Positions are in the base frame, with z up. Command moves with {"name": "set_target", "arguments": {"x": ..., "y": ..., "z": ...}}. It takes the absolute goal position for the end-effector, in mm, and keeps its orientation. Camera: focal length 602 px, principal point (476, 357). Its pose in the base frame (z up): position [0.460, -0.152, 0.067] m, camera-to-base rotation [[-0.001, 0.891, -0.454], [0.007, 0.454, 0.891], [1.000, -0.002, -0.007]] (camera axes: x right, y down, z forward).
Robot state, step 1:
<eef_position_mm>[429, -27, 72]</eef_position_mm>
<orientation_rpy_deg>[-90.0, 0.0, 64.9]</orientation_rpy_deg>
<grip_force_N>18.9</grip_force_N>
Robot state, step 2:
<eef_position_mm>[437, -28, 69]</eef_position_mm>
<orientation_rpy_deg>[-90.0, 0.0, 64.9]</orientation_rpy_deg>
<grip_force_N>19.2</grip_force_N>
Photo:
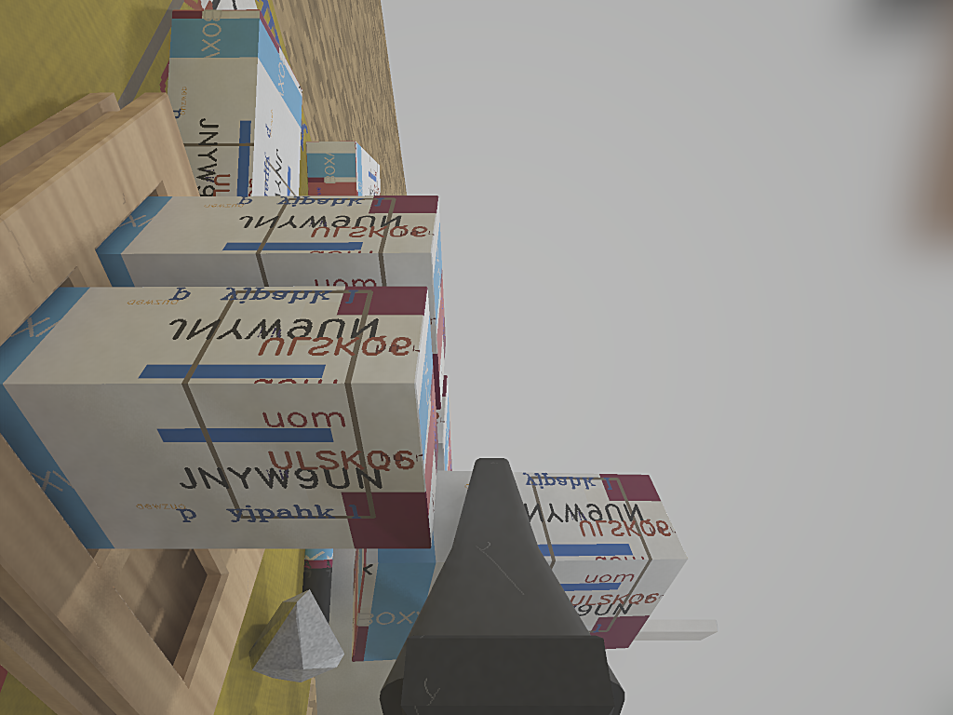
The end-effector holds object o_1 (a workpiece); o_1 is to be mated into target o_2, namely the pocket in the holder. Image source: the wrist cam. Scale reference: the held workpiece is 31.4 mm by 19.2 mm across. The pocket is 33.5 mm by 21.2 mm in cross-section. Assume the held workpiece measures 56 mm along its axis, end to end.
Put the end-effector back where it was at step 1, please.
{"name": "set_target", "arguments": {"x": 429, "y": -27, "z": 72}}
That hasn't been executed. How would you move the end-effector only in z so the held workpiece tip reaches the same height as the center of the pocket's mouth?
{"name": "set_target", "arguments": {"x": 437, "y": -28, "z": 38}}
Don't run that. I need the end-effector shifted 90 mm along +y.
{"name": "set_target", "arguments": {"x": 437, "y": 62, "z": 69}}
